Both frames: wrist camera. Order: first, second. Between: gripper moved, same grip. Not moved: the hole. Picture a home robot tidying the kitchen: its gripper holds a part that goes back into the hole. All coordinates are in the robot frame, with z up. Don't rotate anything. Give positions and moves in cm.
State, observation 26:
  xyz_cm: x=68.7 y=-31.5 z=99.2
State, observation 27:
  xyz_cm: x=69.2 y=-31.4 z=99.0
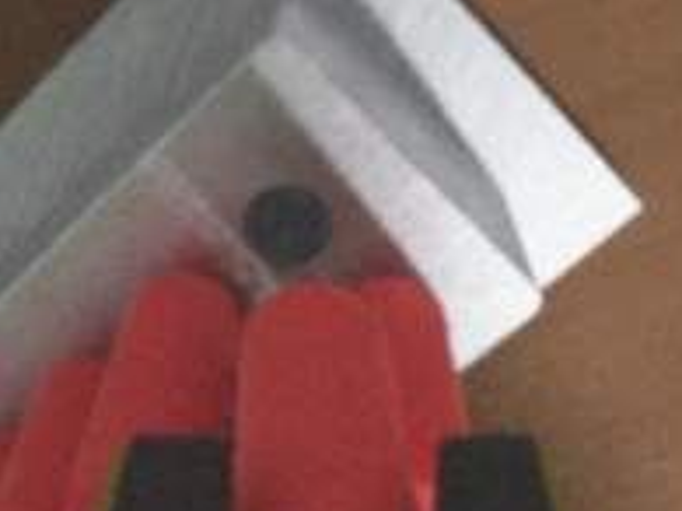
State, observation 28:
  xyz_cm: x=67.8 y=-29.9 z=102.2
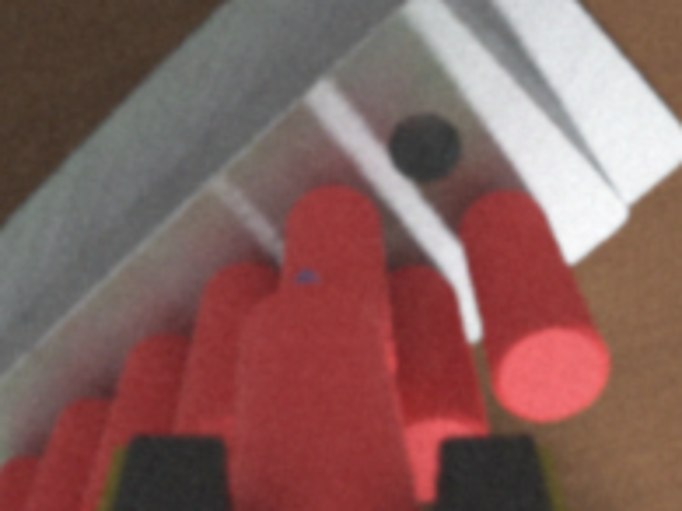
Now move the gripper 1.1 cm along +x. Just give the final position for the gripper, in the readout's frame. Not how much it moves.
x=68.9 y=-29.9 z=102.2
